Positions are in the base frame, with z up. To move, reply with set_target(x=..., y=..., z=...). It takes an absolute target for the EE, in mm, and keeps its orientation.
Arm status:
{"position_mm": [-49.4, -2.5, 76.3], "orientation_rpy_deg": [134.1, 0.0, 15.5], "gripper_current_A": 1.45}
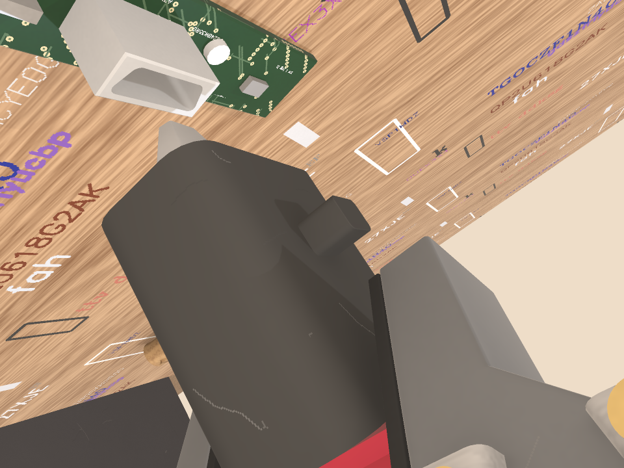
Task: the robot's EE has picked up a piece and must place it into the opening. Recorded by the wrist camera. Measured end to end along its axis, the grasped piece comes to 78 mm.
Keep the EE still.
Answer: set_target(x=-49.4, y=-2.5, z=76.3)
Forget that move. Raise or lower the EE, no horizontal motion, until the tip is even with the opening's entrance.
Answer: set_target(x=-49.4, y=-2.5, z=66.6)
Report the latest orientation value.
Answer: [134.1, 0.0, 15.5]
